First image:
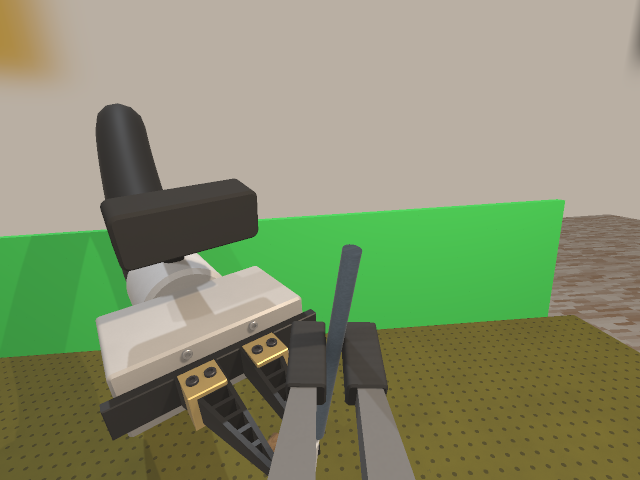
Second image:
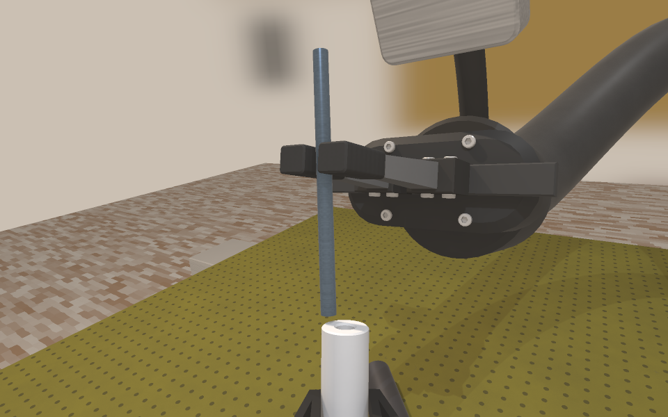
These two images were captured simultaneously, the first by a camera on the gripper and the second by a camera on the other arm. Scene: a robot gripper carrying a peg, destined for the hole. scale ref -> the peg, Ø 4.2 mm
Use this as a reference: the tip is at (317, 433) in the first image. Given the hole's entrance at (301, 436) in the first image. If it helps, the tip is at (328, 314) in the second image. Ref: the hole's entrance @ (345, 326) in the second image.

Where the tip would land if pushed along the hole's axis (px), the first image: (317, 436)
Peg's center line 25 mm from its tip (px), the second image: (325, 219)
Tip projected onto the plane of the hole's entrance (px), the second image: (328, 322)
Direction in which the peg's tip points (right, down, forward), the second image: [0.03, 1.00, -0.03]
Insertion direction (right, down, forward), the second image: [-0.01, 1.00, -0.01]
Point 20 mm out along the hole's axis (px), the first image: (303, 399)

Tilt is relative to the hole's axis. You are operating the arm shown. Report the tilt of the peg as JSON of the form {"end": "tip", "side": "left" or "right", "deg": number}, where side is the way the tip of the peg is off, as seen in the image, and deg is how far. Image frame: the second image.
{"end": "tip", "side": "right", "deg": 2}
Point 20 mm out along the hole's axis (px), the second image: (346, 247)
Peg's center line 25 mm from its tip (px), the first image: (326, 384)

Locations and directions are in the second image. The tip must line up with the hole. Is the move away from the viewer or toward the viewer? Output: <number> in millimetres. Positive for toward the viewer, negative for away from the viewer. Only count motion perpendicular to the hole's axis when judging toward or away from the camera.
3.1

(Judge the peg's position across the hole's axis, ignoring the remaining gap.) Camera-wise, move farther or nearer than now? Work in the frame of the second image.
Nearer

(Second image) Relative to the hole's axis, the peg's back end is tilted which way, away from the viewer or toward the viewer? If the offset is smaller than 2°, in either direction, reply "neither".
neither

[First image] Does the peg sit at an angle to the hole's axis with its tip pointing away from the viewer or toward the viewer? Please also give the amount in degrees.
1° toward

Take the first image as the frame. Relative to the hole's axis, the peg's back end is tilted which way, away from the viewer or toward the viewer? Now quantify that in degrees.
1° away

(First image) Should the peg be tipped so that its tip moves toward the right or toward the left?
Its tip should move toward the right.

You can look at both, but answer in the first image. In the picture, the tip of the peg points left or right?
left
